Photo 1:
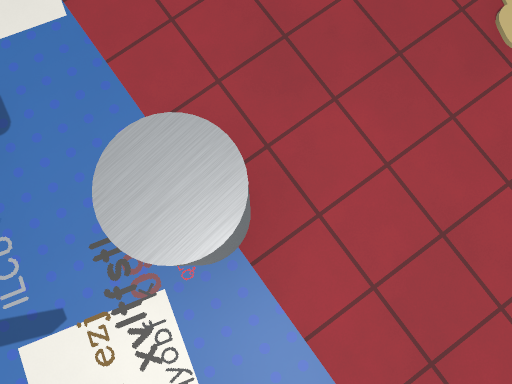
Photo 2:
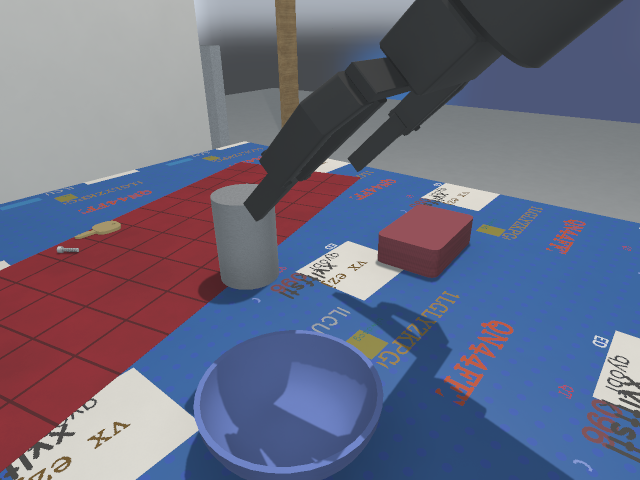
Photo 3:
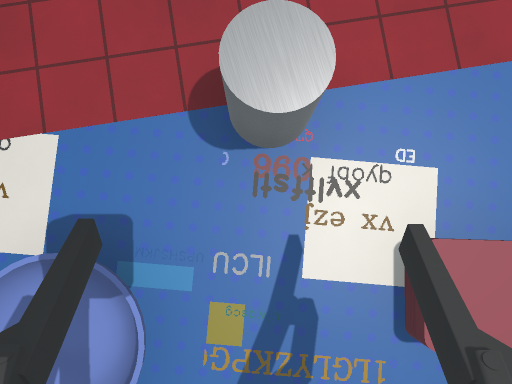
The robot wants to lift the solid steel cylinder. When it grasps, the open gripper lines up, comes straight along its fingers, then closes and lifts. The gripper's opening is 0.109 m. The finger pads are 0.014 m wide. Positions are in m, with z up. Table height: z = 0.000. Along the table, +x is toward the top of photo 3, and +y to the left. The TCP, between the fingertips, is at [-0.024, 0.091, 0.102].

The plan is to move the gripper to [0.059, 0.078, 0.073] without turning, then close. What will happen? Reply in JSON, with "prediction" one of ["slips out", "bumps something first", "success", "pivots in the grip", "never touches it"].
{"prediction": "success"}

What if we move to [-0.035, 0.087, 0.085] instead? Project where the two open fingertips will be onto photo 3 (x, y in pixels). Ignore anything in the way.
[123, 259] and [396, 263]
